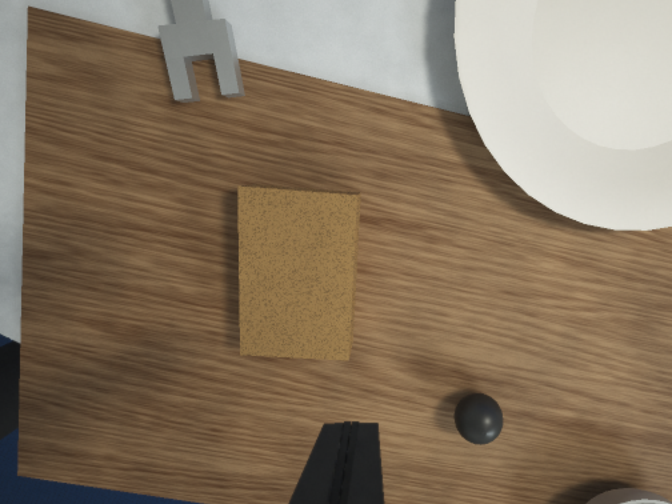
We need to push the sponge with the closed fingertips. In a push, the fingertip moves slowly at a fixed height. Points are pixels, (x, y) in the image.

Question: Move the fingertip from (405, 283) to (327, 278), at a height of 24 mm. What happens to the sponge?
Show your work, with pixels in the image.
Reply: In the image, it goes mostly left.
The center of mass is at (301, 272). Projected to the push's height, it's at (298, 275).
The push's line passes through the center of mass.
Pushing left, through the center of mass, slides it with almost no turn.
Answer: It slides along with almost no turn.
